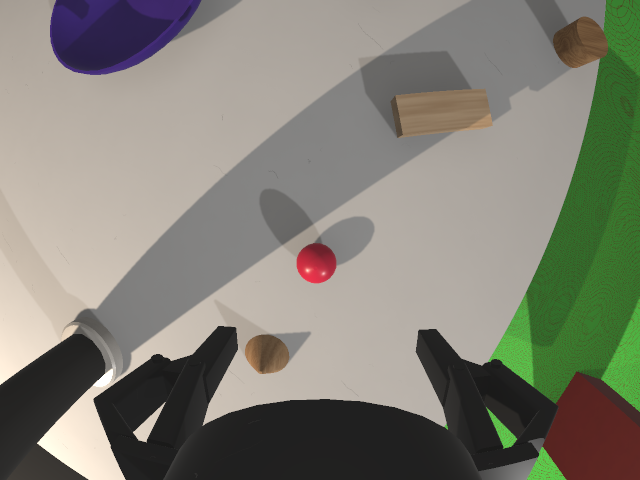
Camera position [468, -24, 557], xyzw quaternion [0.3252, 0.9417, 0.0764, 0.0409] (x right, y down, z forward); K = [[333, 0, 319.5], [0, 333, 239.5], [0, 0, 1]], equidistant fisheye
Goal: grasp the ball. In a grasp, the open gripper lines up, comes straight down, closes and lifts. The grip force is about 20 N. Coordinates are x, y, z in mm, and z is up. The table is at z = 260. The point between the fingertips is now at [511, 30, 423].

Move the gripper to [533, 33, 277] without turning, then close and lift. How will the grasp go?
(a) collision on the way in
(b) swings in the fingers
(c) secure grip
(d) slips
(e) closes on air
d

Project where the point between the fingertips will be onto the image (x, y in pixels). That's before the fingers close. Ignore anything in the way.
[310, 281]
